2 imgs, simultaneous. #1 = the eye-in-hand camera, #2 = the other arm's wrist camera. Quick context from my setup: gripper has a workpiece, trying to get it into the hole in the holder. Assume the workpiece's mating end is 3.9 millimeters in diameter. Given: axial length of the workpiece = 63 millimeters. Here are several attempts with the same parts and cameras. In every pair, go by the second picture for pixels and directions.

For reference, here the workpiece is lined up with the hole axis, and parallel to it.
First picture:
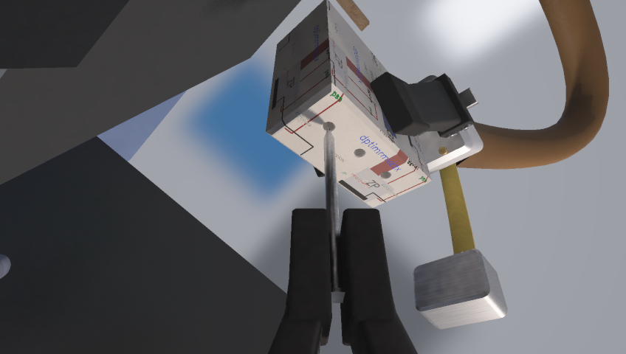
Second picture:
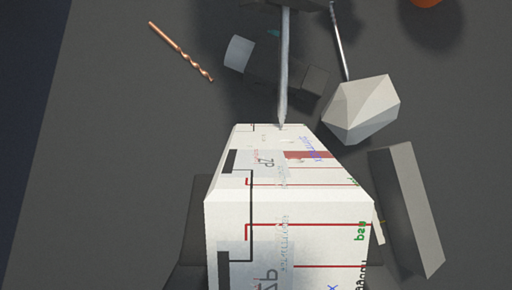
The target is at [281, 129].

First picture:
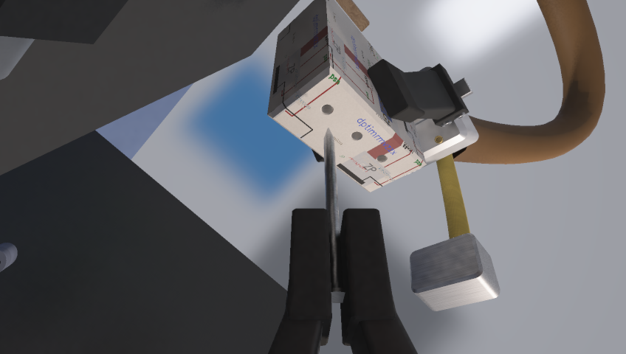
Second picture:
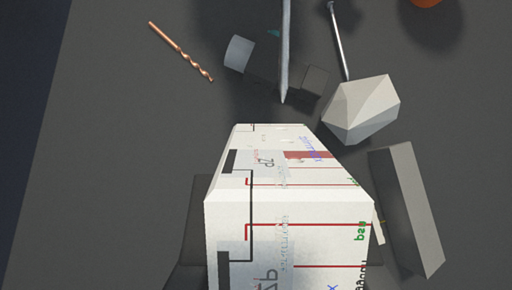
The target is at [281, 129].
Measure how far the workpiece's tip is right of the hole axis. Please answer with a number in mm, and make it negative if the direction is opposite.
0.2
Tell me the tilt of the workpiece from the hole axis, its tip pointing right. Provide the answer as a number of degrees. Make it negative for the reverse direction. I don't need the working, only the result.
0
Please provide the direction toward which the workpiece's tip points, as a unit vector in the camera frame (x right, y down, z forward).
[0.00, 0.96, 0.27]

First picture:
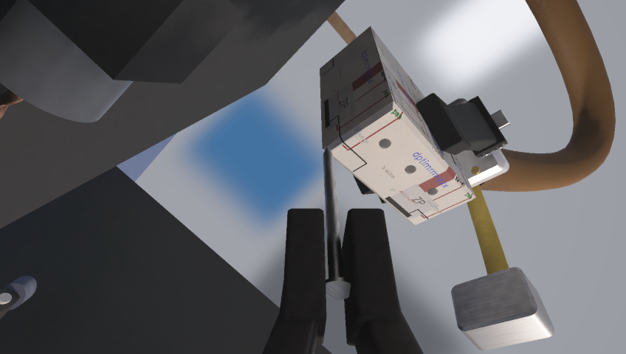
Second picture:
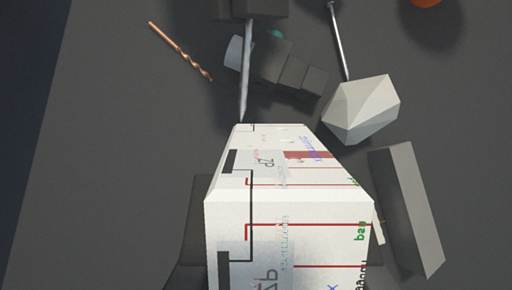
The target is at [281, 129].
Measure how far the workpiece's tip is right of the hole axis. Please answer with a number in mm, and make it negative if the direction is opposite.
-17.6
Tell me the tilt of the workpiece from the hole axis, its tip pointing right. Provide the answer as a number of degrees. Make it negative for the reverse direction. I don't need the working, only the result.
-5
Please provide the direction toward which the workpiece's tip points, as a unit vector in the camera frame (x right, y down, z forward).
[-0.09, 0.98, 0.18]

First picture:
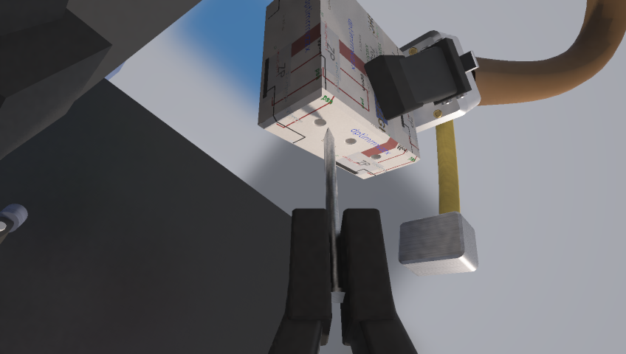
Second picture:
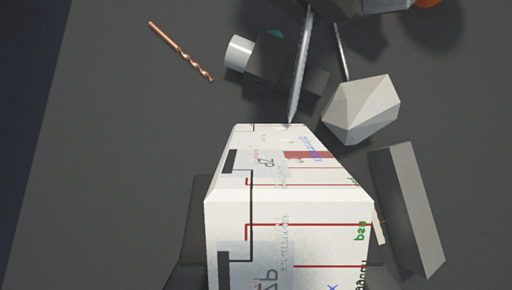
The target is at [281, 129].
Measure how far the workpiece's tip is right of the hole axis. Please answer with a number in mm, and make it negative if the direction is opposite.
3.0
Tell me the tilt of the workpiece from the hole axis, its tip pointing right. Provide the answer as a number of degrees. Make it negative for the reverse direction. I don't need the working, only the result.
-9
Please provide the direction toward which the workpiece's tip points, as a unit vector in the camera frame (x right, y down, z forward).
[-0.18, 0.98, 0.07]
